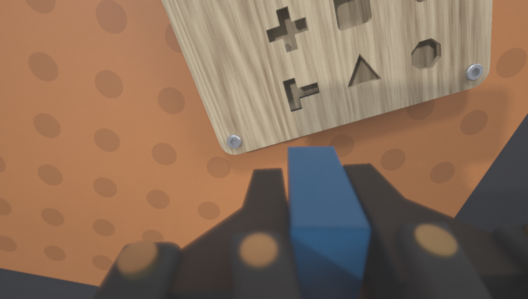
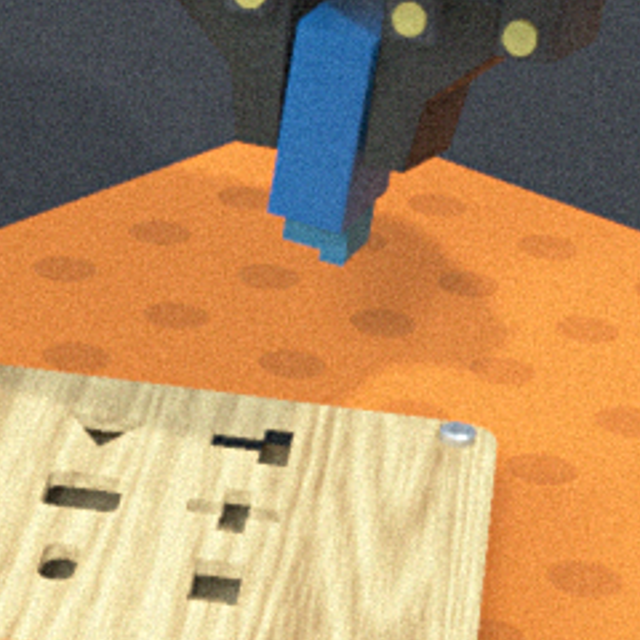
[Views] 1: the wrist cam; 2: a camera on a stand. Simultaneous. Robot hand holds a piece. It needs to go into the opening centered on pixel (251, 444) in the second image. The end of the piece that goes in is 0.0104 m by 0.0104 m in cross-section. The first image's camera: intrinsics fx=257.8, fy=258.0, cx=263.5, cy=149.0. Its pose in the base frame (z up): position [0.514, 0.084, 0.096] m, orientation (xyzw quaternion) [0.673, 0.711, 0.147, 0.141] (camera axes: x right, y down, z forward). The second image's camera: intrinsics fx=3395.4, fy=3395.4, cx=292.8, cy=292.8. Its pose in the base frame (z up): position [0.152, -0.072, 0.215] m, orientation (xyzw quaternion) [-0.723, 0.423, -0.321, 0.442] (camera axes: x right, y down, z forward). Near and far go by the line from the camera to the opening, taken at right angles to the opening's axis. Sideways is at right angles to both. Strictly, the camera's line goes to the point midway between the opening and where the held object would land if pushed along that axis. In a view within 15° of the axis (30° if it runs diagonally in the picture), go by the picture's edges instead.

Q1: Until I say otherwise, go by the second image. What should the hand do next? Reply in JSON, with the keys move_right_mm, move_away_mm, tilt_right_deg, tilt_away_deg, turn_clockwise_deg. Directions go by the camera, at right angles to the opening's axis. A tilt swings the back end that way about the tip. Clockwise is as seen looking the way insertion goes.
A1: {"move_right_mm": -6.7, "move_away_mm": -15.0, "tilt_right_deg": -4, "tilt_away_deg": 0, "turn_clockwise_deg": -15}
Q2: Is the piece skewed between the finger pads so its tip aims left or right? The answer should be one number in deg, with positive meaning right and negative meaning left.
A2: -5.5
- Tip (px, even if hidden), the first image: [306, 169]
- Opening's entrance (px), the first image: [302, 92]
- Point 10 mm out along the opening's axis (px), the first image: [307, 98]
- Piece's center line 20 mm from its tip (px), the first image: [315, 217]
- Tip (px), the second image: [320, 245]
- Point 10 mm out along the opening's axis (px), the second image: [257, 378]
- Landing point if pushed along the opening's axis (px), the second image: [304, 402]
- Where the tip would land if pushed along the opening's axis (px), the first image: [296, 138]
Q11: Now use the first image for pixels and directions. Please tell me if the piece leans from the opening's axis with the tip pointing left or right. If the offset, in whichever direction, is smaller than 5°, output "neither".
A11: neither
